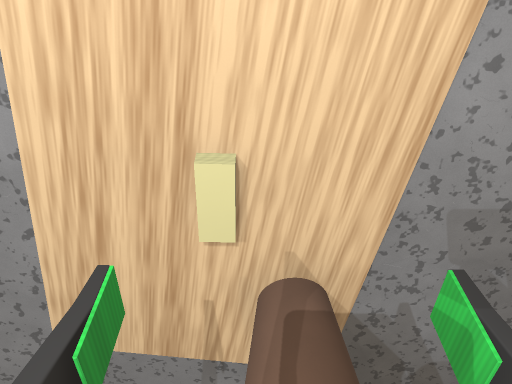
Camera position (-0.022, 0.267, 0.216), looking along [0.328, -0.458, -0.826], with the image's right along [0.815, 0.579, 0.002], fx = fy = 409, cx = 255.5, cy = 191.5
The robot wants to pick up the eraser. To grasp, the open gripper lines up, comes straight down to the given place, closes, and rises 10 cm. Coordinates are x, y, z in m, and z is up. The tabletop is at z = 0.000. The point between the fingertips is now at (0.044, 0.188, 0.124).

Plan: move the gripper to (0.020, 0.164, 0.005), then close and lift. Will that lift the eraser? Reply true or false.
false

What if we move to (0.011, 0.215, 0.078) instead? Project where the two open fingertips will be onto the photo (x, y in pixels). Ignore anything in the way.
(101, 115) and (388, 120)

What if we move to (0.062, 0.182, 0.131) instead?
(157, 336) and (468, 340)

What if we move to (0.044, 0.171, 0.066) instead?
(138, 215) and (363, 218)

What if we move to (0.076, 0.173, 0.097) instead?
(193, 291) and (438, 293)
